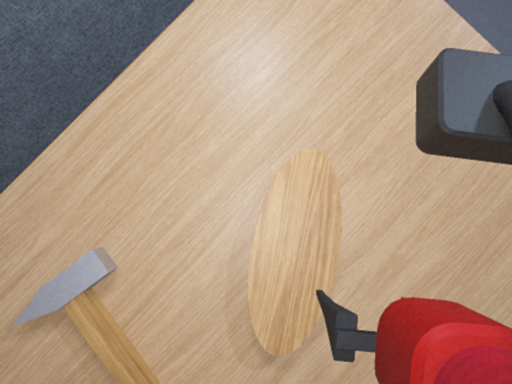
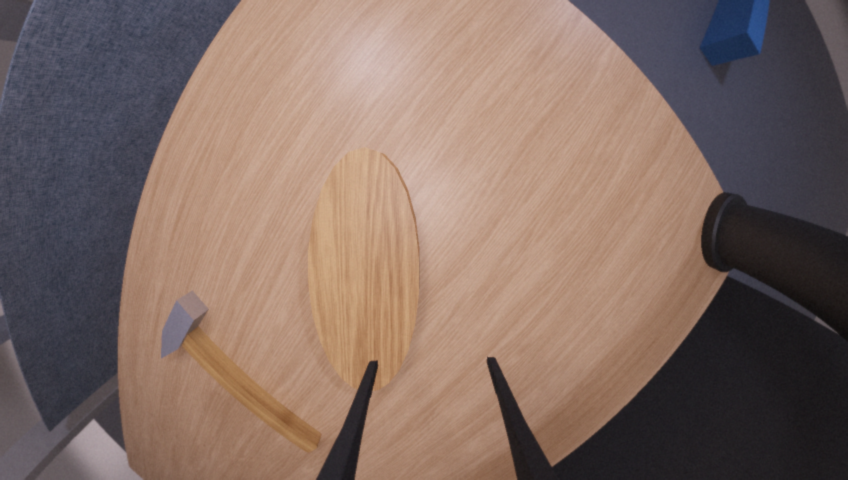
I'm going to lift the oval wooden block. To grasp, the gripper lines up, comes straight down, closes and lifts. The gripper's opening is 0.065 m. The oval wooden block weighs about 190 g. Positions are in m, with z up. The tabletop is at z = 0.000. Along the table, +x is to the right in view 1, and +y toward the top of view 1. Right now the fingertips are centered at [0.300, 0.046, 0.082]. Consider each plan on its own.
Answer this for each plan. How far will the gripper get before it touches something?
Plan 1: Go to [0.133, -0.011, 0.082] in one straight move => All the way
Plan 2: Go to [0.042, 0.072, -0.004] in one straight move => About 0.211 m
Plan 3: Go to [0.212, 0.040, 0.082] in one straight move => All the way
